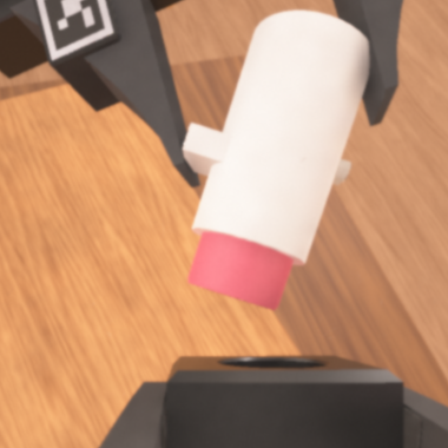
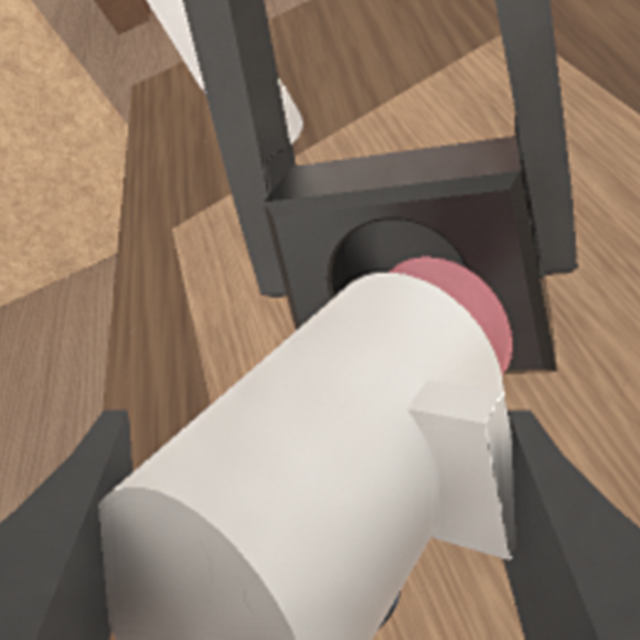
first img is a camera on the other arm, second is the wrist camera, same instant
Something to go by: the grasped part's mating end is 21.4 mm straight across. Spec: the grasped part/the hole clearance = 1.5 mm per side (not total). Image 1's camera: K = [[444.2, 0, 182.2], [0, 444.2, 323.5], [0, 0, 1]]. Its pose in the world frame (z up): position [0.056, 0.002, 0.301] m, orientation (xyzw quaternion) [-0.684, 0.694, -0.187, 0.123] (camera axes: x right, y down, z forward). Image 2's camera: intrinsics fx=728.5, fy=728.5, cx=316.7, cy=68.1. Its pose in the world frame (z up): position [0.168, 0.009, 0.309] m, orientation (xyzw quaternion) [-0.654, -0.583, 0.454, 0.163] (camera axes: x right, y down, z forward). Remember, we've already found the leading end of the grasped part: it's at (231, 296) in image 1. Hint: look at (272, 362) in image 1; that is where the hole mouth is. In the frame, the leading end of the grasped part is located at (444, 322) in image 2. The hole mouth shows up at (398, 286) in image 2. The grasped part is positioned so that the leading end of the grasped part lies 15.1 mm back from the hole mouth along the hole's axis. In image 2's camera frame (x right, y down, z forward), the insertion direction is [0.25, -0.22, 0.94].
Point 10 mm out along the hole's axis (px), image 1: (272, 318)
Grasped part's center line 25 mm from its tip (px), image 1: (266, 189)
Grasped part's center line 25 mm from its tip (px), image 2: (362, 420)
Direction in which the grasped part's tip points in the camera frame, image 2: [0.54, -0.20, 0.81]
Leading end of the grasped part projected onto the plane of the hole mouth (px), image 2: (451, 273)
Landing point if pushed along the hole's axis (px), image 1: (231, 363)

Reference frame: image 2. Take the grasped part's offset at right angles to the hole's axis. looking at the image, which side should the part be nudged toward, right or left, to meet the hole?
left

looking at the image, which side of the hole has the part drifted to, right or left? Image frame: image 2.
right

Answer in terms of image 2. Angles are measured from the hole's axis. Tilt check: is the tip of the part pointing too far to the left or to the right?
right

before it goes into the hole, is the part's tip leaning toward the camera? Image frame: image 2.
yes

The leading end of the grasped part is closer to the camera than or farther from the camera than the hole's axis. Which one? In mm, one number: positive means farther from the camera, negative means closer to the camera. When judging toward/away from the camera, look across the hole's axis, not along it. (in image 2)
-5

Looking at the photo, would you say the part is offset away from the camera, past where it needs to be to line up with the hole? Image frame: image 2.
No

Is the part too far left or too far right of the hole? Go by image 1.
left

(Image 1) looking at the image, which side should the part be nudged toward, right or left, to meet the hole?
right
